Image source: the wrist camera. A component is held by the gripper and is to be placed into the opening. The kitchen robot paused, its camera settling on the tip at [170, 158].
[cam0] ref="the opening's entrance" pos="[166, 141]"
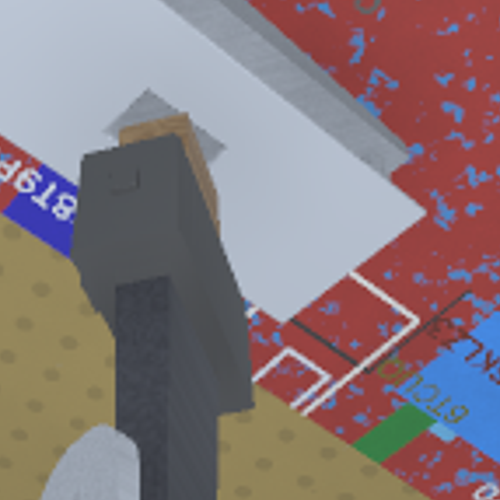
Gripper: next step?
Tilt the component's tail end 6° nearer to the camera, pivoting on its tip. Twist it 32° anticlockwise, as seen from its tail end. Shift the component 0.8 mm to the left and 3.7 mm further from the camera. Then guide it straight in.
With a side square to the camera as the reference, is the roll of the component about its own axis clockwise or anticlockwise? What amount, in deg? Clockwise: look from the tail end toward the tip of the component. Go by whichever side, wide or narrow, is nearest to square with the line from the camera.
17° anticlockwise
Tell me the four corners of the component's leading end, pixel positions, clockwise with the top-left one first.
[122, 127], [186, 112], [215, 188], [155, 202]
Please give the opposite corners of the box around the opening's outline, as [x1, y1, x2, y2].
[104, 89, 226, 188]
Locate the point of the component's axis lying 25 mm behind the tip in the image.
[170, 254]
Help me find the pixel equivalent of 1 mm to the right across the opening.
4.9
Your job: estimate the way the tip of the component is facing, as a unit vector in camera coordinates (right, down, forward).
[0.01, -0.63, 0.78]
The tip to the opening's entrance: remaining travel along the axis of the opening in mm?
11.9 mm
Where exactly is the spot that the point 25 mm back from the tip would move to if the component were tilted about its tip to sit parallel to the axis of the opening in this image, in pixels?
[171, 243]
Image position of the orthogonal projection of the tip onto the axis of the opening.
[166, 174]
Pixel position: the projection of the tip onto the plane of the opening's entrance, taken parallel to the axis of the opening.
[170, 125]
